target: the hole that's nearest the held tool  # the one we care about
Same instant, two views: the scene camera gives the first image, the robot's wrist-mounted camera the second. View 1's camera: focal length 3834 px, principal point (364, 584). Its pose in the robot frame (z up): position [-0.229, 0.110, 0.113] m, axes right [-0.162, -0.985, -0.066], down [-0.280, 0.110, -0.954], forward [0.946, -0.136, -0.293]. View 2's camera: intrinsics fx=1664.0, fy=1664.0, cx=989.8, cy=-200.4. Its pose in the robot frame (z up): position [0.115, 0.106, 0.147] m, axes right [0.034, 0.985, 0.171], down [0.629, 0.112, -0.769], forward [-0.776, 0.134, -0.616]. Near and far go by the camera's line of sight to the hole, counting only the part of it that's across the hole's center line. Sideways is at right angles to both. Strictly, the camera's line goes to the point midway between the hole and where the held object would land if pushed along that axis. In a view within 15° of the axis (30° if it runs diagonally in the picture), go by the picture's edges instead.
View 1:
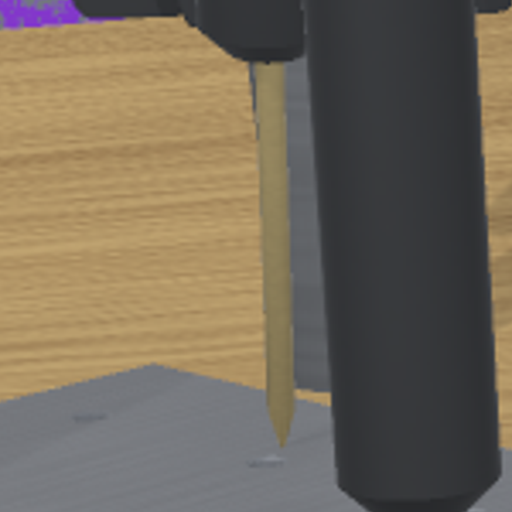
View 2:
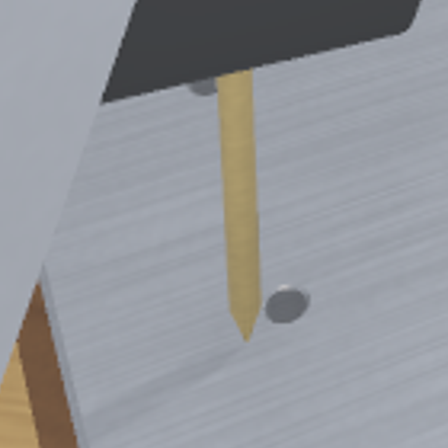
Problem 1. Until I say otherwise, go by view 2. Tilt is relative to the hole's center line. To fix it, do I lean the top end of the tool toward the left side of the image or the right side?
Left side
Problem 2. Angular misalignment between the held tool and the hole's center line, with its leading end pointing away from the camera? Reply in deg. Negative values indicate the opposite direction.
-12.5
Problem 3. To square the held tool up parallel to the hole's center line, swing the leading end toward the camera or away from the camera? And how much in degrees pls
away, 12.5°
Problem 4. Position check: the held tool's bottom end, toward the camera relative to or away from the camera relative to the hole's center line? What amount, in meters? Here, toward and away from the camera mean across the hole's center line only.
toward, 0.002 m
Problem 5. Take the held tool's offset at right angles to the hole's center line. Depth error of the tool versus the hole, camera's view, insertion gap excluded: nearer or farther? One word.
nearer
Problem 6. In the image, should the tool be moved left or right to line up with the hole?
Right
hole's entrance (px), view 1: (266, 462)
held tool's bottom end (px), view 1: (282, 447)
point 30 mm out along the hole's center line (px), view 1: (236, 61)
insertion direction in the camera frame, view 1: [0.07, 0.95, 0.29]
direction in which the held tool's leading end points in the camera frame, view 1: [0.02, 0.86, 0.50]
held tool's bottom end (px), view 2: (246, 340)
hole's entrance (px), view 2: (285, 303)
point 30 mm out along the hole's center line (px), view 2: (240, 9)
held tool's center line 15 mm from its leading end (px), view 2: (238, 165)
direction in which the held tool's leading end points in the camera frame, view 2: [-0.15, 0.90, 0.42]
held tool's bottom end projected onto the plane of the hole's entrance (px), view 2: (247, 341)
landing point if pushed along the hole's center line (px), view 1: (282, 449)
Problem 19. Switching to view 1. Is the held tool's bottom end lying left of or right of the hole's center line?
right
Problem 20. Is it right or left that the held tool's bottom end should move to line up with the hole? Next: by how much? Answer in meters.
left, 0.001 m
